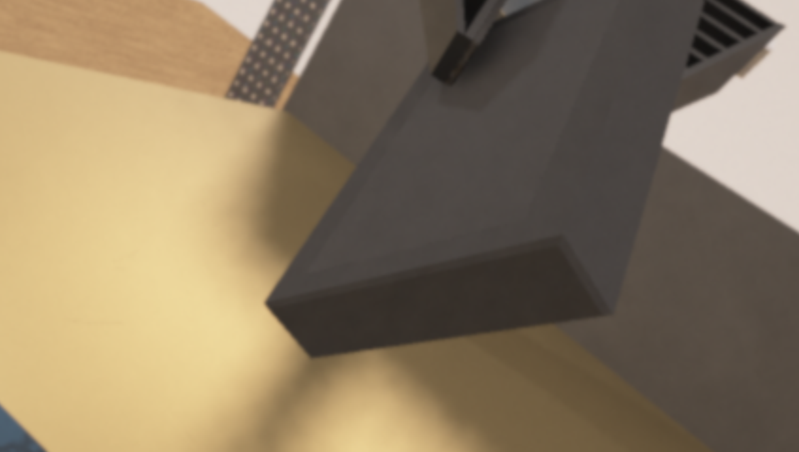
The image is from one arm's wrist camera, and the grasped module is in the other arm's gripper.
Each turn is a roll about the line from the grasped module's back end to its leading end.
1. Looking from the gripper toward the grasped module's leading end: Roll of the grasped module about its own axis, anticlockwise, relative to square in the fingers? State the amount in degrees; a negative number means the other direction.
29
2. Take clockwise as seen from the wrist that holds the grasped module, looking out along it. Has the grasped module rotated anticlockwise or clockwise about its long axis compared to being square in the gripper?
anticlockwise
